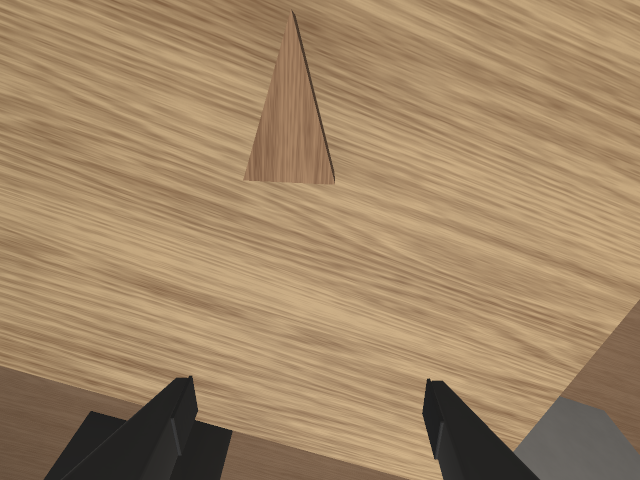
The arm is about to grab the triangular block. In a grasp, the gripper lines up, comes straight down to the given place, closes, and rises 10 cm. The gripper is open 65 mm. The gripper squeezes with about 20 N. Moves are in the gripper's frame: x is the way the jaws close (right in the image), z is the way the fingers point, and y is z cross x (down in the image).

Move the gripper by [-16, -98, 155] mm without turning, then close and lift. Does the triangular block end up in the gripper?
Yes.

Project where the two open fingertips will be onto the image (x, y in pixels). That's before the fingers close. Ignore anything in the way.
[229, 39] and [349, 39]

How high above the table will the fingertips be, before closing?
10 mm

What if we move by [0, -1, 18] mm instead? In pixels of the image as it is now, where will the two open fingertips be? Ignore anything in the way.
[211, 350] and [411, 352]

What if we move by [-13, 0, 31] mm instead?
[184, 327] and [367, 329]
